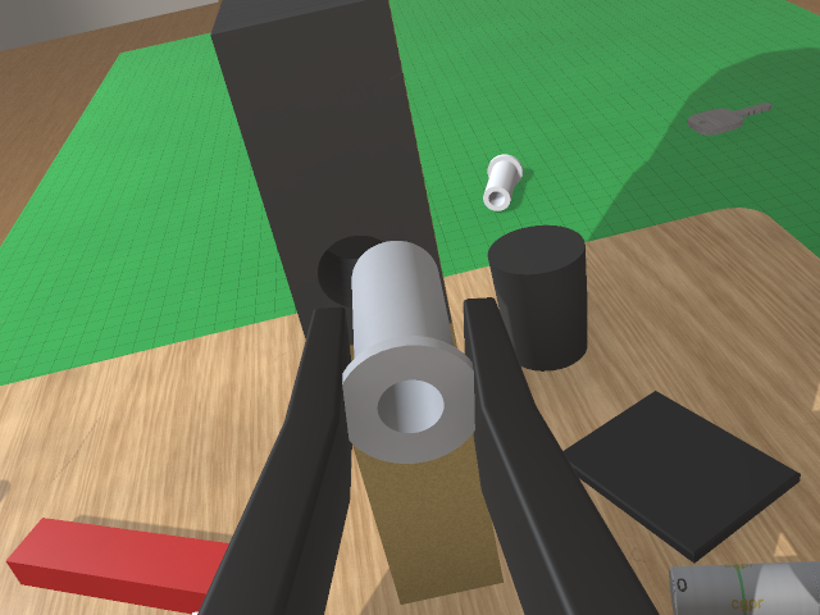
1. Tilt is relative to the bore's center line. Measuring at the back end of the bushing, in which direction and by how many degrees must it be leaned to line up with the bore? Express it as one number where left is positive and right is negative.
-1.8°
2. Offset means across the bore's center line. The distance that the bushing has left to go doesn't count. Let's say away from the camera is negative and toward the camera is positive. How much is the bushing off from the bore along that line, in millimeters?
+9.2 mm
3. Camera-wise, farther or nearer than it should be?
Nearer
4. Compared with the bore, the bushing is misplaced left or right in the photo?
Right
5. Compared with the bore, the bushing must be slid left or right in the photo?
Left
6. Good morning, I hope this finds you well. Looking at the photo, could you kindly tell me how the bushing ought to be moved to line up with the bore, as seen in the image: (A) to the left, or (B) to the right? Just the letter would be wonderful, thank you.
A
